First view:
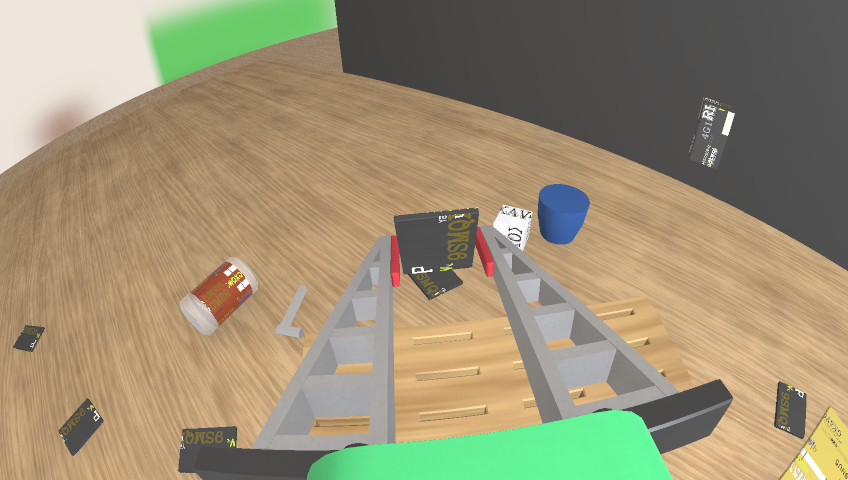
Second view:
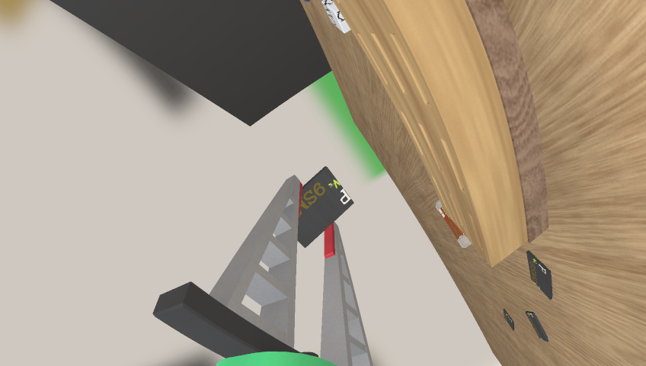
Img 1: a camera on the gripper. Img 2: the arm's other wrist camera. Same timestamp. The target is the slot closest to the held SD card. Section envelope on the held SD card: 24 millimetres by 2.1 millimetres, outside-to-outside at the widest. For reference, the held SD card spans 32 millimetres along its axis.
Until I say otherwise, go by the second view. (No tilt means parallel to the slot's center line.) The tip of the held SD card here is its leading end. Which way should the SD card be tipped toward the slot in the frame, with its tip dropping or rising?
dropping
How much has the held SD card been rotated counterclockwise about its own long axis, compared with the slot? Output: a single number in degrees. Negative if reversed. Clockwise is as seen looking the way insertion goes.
0
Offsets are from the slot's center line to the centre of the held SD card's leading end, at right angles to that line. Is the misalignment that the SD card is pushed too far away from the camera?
Yes
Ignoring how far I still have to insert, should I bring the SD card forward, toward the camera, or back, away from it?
I should bring it forward.
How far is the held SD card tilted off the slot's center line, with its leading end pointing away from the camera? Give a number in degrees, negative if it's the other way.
14
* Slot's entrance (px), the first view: (442, 338)
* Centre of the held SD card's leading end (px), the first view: (437, 268)
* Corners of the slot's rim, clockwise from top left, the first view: (413, 338), (471, 332), (472, 337), (413, 343)
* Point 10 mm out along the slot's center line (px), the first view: (442, 324)
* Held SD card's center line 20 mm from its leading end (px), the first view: (436, 237)
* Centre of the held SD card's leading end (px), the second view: (340, 184)
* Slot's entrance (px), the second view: (413, 135)
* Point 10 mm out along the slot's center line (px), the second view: (395, 146)
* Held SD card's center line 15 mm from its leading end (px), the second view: (316, 206)
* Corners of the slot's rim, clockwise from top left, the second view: (401, 112), (404, 114), (424, 156), (422, 154)
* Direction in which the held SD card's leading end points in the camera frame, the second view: [0.73, -0.67, 0.12]
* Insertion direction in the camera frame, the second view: [0.83, -0.54, -0.13]
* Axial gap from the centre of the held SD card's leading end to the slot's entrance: 40.9 mm
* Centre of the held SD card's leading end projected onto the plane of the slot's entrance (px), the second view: (414, 137)
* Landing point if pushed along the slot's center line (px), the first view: (439, 337)
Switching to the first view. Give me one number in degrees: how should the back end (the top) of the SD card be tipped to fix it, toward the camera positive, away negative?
-17°
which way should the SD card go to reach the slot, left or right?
right
